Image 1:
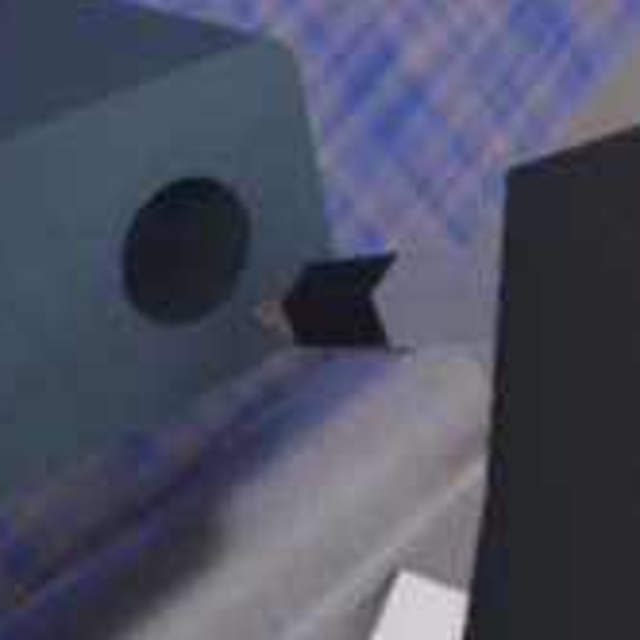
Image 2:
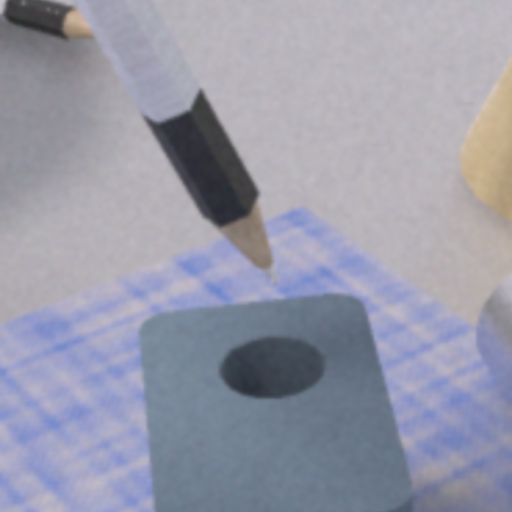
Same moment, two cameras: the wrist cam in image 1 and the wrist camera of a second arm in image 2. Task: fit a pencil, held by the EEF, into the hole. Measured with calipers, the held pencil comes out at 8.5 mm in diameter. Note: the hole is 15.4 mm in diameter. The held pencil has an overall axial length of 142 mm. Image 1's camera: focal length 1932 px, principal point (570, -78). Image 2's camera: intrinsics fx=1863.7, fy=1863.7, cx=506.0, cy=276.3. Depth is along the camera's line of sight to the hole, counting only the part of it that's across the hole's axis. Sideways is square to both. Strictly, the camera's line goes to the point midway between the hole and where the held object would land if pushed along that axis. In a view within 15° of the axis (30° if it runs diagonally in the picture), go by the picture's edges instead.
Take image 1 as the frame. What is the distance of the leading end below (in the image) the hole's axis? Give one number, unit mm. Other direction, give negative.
2.6
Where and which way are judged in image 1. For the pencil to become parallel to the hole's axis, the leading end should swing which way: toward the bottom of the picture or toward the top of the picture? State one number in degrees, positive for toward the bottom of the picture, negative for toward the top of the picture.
-9
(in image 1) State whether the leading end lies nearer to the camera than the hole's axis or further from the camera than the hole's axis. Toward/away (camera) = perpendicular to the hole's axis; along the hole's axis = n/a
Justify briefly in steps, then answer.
Image 1: leading end at (261, 311), hole at (188, 251)
Image 2: leading end at (275, 282), hole at (273, 366)
Let g be the gap along the axis, d the offset away from image 1's camera, and s the offset downward in image 1
s ≈ 2.6 mm
In image 1 it looks 8.6 mm out along the axis: 0.59 g + 0.81 d - 0.01 s = 8.6
In image 2 it looks 11.8 mm out along the axis: 0.81 g + 0.46 d - 0.37 s = 11.8
Solving: g = 16.6 mm, d = -1.4 mm
=> nearer
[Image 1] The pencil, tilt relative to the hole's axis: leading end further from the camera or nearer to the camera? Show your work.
Leading end at (261, 311)
30 mm back along its center line: (391, 303)
If it were straight, that would be at (465, 398)
The difference has a component of 86.8 px nearer to the camera
At about 8.7 px/mm, that's 86.8 / 8.7 = 10.0 mm
Its rear end leans asin(10.0 / 30) = 19° that way, so its leading end points further from the camera
=> further
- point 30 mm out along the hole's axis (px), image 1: (368, 325)
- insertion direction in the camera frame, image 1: [-0.69, -0.10, 0.72]
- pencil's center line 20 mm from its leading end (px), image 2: (218, 183)
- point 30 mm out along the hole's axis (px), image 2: (260, 191)
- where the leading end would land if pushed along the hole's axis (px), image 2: (282, 375)
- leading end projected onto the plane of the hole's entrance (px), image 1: (168, 272)
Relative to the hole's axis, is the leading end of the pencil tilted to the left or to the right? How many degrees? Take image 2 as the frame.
19° right
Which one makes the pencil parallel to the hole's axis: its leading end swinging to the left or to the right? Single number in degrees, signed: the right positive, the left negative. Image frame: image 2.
-19
